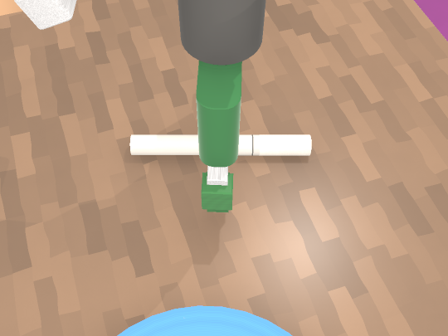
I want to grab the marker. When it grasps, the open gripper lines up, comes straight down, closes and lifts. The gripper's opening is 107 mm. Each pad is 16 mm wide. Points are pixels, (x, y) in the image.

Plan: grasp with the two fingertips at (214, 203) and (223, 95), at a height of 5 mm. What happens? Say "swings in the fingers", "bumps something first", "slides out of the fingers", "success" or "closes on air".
success
